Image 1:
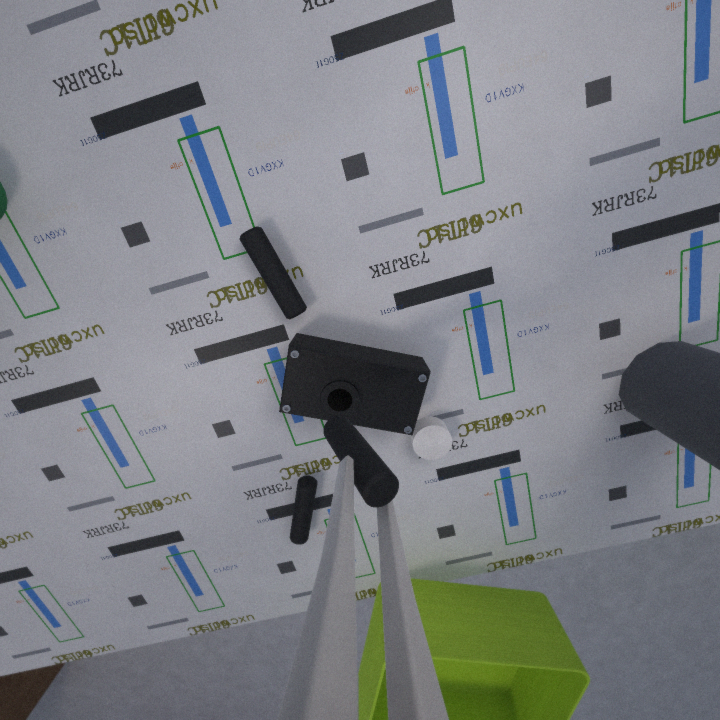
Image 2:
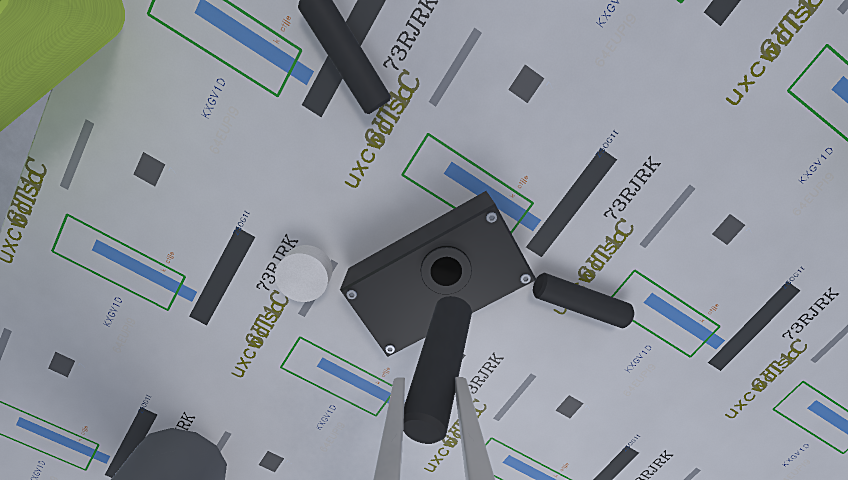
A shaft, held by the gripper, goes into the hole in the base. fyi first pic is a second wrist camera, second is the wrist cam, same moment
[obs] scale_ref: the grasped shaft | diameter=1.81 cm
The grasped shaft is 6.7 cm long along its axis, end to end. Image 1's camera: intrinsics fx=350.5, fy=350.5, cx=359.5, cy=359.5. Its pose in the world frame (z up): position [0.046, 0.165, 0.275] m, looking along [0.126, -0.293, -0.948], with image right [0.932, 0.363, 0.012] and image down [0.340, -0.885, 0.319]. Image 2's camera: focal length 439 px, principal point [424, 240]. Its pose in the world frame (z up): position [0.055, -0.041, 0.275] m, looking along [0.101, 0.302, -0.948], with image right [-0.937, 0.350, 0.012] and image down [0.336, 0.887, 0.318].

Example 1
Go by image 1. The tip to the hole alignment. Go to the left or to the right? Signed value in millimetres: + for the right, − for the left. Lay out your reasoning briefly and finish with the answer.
Tip at [336, 427], hole at [339, 400]
Gap along the axis ≈ 43.5 mm
Pushed straight in, it lands at [339, 398]
Its miss has a component of 0.6 px to the left
Scale that way ≈ 1.35 px/mm
Offset = 0.6 / 1.35 = 0.4 mm
So: 0.4
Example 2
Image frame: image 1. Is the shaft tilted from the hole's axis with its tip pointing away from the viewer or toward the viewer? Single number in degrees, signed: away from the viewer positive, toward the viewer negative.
5
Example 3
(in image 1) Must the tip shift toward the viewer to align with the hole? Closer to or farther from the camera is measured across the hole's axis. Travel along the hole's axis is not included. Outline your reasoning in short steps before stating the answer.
Image 1: tip at [336, 427], hole at [339, 400]
Image 2: tip at [454, 307], hole at [446, 271]
Let g be the gap along the axis, d the offset away from image 1's camera, and s the offset to the right in image 1
s ≈ -0.4 mm
In image 1 it looks 17.1 mm out along the axis: 0.43 g + 0.9 d = 17.1
In image 2 it looks 18.1 mm out along the axis: 0.39 g - 0.82 d + 0.41 s = 18.1
Solving: g = 43.3 mm, d = -1.7 mm
So: no
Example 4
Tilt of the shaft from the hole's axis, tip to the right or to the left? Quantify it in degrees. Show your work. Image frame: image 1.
Tip at [336, 427]
50 mm back along its center line: [368, 471]
If it were straight, that would be at [331, 479]
The difference has a component of 36.0 px to the right
At about 2.04 px/mm, that's 36.0 / 2.04 = 17.6 mm
Its rear end leans asin(17.6 / 50) = 21° that way, so its tip points to the left
So: 21 degrees left
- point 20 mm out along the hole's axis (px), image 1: [338, 412]
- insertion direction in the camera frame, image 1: [-0.01, -0.32, 0.95]
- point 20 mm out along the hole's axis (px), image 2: [448, 285]
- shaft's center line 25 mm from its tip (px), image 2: [444, 345]
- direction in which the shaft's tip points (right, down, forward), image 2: [0.23, -0.55, 0.80]
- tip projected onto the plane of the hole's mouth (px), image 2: [448, 273]
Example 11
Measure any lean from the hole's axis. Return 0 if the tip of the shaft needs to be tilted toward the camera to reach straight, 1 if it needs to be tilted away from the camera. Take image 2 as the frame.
1
